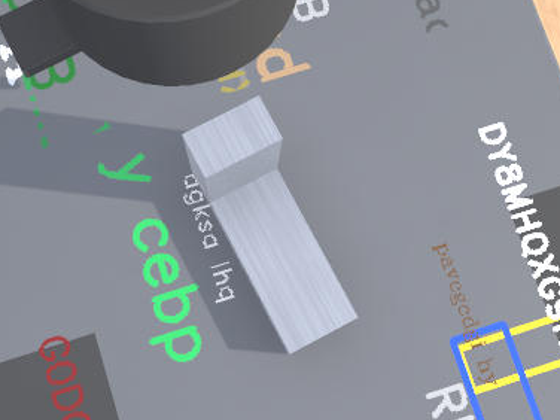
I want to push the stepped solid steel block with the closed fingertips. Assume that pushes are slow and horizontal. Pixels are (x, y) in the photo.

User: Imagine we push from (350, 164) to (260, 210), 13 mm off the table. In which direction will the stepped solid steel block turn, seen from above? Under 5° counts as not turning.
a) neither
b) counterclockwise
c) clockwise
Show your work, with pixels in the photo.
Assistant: In the photo, it goes mostly left.
The center of mass is at (257, 208).
The push's line passes through the center of mass.
Pushing left, through the center of mass, slides it with almost no turn.
Answer: a
